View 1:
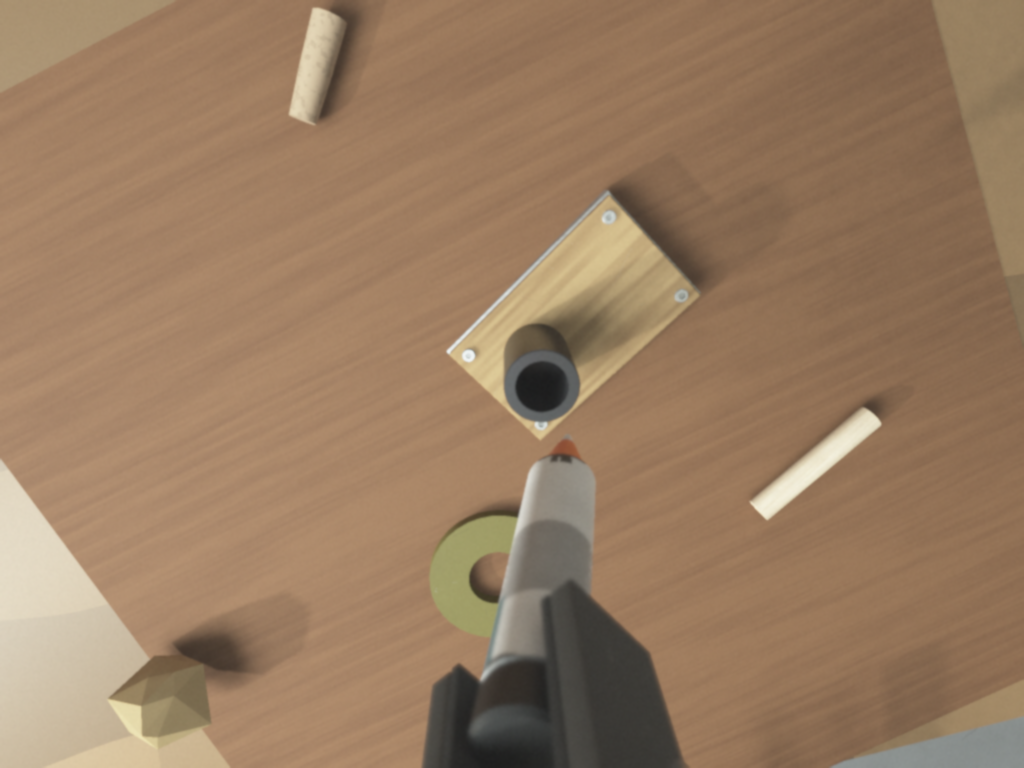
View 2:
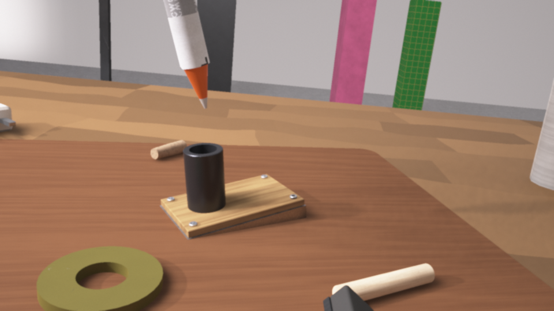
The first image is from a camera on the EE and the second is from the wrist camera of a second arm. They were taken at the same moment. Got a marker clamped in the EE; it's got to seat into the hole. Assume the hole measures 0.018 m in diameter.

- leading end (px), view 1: (567, 436)
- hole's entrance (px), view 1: (542, 387)
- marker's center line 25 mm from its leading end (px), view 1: (561, 480)
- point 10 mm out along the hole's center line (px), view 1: (543, 396)
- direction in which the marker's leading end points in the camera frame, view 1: [0.16, -0.37, 0.91]
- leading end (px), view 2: (205, 108)
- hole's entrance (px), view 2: (203, 149)
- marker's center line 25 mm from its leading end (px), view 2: (196, 68)
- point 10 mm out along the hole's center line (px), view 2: (202, 134)
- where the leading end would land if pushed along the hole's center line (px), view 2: (208, 152)
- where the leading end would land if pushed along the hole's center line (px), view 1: (559, 402)
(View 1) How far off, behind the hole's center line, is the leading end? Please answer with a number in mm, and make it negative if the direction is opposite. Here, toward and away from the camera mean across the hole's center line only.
+7
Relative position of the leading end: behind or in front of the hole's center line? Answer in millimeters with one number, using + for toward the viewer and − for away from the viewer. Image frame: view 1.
-7
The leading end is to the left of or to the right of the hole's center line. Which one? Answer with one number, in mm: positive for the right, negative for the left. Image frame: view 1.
+4
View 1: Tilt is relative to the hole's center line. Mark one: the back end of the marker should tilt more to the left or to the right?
right
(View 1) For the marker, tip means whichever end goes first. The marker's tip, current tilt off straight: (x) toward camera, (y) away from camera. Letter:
x
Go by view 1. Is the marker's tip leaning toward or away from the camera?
It's leaning toward the camera.
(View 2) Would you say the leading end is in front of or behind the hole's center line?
in front
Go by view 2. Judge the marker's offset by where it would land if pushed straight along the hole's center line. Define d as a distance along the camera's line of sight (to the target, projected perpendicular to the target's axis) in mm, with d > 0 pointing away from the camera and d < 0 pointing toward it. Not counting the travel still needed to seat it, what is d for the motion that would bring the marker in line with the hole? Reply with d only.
8
